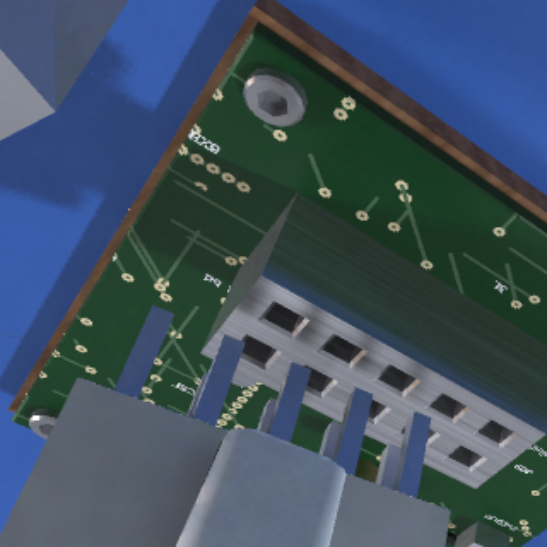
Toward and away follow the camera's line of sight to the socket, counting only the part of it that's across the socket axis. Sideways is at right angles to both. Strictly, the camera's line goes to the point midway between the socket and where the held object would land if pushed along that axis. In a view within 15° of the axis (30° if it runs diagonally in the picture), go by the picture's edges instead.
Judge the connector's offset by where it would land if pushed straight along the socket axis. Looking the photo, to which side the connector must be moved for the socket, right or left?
Right
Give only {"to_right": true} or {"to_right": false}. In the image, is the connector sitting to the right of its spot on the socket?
{"to_right": false}
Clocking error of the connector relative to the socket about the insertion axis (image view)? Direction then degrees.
CCW 6 deg
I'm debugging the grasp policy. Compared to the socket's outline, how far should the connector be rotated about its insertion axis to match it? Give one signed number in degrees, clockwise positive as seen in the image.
6°
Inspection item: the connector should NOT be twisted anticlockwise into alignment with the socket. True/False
True
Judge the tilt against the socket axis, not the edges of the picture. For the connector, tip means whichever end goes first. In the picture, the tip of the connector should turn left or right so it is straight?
right
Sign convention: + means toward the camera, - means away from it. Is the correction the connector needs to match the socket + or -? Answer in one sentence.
The correction is -.
